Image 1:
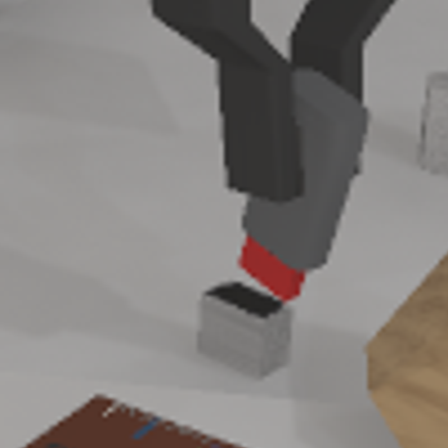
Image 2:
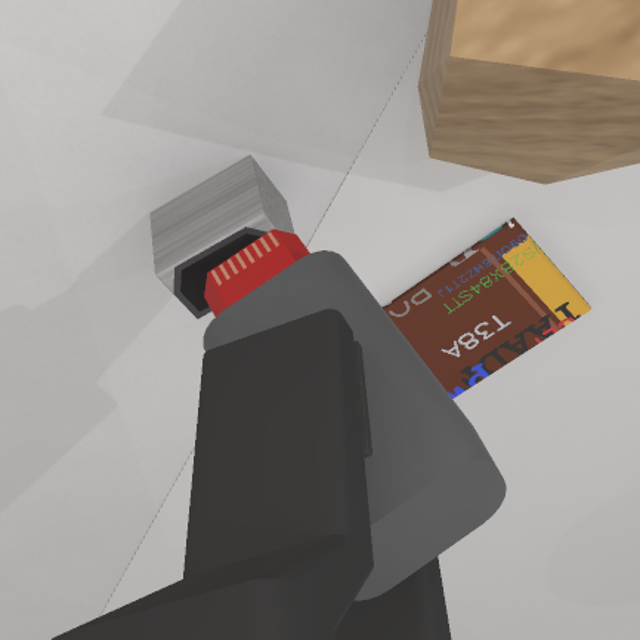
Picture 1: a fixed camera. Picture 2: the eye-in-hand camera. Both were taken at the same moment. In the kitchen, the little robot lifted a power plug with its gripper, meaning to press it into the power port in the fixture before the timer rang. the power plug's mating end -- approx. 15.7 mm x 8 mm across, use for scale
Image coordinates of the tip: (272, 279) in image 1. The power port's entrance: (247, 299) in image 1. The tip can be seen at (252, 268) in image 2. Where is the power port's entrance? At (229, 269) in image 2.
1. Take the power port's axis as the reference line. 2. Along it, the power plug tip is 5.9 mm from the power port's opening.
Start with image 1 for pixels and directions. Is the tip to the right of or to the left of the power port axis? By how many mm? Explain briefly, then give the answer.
Tip at (272, 279), power port at (247, 299)
Gap along the axis ≈ 5.9 mm
Pushed straight in, it lands at (270, 302)
Its miss has a component of 23.8 px right
Scale that way ≈ 4.28 px/mm
Offset = 23.8 / 4.28 = 5.6 mm
=> 5.6 mm right

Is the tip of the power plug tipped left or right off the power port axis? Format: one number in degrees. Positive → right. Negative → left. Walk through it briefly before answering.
Tip at (272, 279)
50 mm back along its center line: (325, 101)
If it were straight, that would be at (290, 77)
The difference has a component of 36.5 px right
At about 4.57 px/mm, that's 36.5 / 4.57 = 8.0 mm
Its back end leans asin(8.0 / 50) = 9° that way, so its tip points left
=> -9

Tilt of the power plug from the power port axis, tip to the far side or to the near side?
far side

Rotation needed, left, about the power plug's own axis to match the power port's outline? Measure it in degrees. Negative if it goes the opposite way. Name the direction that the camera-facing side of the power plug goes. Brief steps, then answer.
Across its tip, its midline runs from (249, 261) to (296, 298)
Matched to the power port, that would run from (247, 261) to (298, 297)
So it's rolled about 5° left
=> -5
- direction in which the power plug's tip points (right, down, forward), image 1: [-0.26, 0.72, 0.64]
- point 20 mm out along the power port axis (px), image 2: (246, 364)
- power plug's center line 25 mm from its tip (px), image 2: (321, 376)
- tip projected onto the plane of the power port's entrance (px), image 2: (247, 242)

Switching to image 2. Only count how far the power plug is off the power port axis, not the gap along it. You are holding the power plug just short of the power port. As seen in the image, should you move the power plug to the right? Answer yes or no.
No

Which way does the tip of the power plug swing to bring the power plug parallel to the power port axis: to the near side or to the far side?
near side

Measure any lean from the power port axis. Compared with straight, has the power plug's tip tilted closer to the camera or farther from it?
Farther from the camera.
